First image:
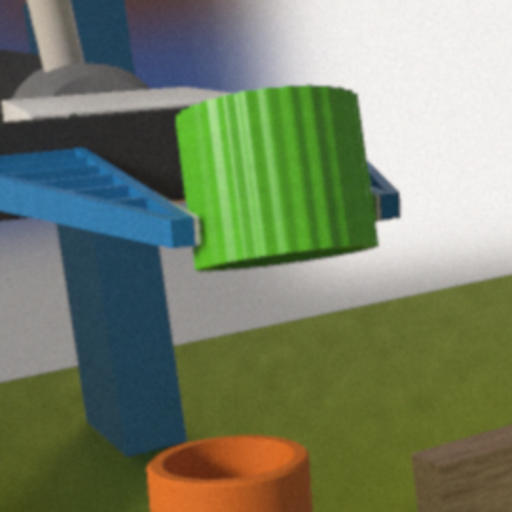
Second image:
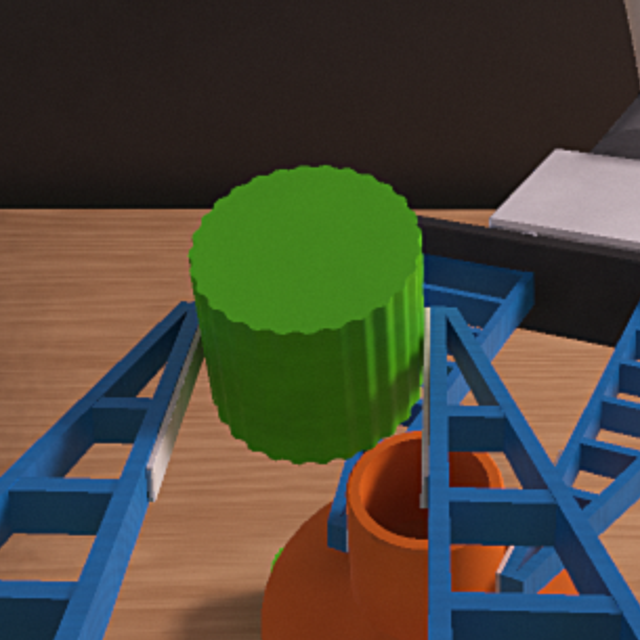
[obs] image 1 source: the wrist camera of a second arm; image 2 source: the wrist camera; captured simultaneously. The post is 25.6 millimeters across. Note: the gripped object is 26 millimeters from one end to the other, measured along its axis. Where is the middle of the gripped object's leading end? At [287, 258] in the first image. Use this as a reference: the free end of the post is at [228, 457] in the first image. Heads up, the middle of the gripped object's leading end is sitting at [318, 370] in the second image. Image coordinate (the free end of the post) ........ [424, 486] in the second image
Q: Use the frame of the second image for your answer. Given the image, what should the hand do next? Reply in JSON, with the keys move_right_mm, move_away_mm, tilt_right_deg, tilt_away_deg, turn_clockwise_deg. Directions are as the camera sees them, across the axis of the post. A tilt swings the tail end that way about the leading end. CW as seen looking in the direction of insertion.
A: {"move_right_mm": 15.3, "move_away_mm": 6.2, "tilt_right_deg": 0, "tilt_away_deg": 11, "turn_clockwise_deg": 0}
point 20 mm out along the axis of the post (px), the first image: [219, 333]
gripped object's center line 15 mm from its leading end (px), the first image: [275, 170]
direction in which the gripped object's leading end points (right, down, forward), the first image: [0.13, 0.99, -0.07]
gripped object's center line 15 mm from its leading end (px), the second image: [311, 298]
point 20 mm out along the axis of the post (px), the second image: [421, 386]
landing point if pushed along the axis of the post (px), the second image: [329, 524]
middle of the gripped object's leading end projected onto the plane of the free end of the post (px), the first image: [298, 431]
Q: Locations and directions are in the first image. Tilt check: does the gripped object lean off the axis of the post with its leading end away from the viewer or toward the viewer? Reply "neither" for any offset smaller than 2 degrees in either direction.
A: toward
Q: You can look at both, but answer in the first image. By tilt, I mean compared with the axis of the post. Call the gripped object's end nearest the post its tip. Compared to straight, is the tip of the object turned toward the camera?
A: Yes
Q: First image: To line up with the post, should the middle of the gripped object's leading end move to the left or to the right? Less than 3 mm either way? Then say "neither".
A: left
